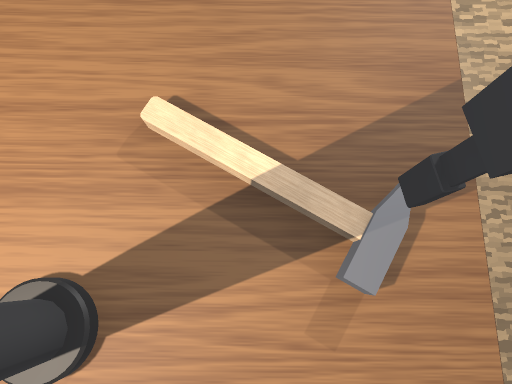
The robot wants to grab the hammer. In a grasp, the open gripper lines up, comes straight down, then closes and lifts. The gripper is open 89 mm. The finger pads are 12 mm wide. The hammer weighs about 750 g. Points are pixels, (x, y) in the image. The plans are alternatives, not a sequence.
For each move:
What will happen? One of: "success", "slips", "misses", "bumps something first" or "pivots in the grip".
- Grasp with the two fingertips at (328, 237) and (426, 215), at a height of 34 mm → misses
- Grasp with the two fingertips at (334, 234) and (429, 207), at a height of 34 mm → misses
